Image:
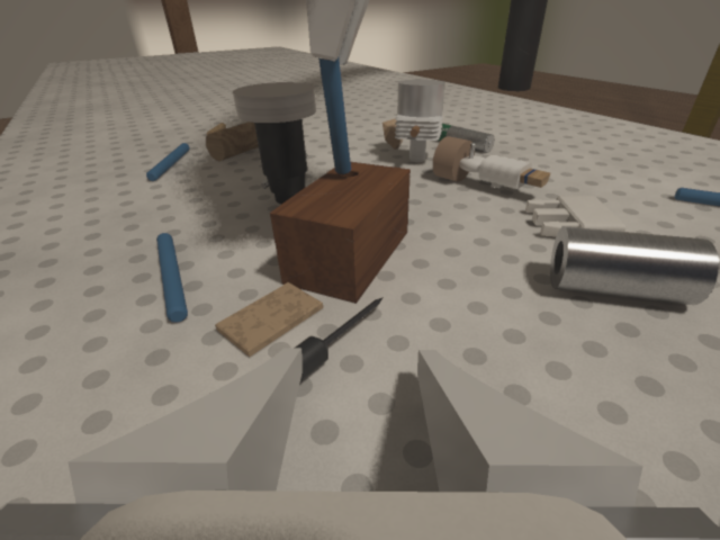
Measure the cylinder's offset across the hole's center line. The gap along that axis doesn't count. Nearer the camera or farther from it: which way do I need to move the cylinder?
Farther from it.

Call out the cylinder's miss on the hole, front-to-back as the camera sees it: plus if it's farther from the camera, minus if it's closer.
-5 mm

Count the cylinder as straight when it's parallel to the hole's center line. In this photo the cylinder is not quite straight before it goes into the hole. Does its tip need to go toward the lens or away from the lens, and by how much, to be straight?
Toward the lens, 13°

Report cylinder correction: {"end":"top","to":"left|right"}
{"end":"top","to":"right"}

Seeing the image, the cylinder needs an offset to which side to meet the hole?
The right

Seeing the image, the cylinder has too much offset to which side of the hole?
The left

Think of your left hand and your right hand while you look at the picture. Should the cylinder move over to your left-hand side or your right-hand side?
It should move over to the right-hand side.
